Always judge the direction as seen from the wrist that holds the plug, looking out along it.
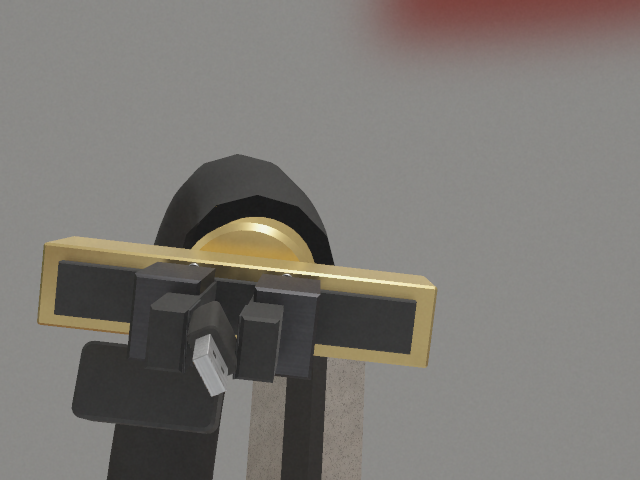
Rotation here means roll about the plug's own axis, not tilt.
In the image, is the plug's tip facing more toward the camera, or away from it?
toward
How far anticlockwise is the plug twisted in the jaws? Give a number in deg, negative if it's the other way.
-28
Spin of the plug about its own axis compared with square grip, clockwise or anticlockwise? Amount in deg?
28° clockwise
